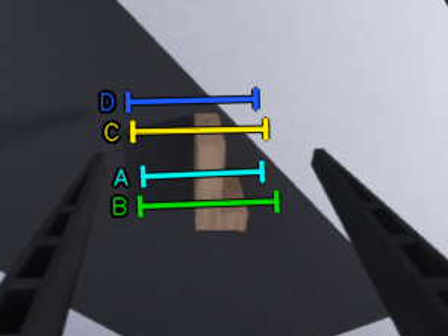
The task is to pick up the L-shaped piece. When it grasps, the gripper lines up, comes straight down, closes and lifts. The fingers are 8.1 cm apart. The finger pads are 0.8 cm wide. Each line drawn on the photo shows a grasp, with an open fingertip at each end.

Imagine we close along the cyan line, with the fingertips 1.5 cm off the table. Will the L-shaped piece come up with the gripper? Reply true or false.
true
